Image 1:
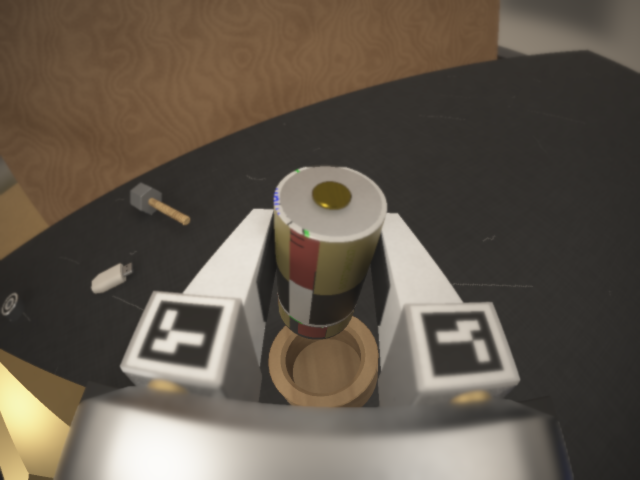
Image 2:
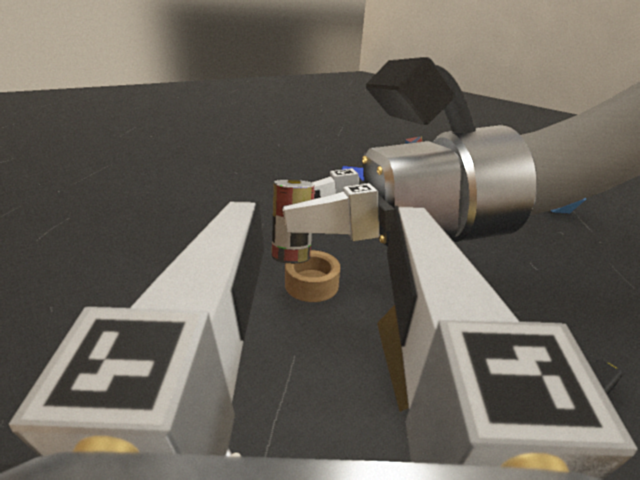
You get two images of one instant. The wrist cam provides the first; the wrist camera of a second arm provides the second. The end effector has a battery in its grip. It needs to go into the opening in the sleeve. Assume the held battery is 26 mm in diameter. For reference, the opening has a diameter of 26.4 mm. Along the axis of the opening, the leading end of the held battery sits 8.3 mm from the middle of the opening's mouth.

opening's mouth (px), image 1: [322, 355]
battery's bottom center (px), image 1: [315, 305]
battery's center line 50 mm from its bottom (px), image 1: [331, 197]
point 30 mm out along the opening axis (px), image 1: [307, 311]
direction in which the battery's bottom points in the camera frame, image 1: [-0.08, 0.65, 0.76]
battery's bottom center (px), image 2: [290, 257]
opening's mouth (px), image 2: [312, 265]
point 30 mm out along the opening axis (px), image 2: [314, 227]
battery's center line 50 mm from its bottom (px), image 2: [294, 183]
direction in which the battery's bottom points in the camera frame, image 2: [-0.07, 0.95, 0.30]
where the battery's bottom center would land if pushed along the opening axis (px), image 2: [290, 267]
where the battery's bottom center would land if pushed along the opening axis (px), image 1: [319, 317]
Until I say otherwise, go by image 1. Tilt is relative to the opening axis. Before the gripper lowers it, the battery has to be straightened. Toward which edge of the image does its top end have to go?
Left
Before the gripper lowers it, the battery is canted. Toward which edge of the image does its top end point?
Right
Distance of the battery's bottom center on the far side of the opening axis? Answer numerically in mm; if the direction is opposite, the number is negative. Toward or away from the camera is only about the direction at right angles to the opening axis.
15.2
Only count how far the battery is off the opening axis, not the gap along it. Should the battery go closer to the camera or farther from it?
Closer
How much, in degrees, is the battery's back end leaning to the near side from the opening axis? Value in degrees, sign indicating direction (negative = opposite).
6.6
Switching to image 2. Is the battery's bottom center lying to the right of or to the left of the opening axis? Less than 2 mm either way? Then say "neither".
left
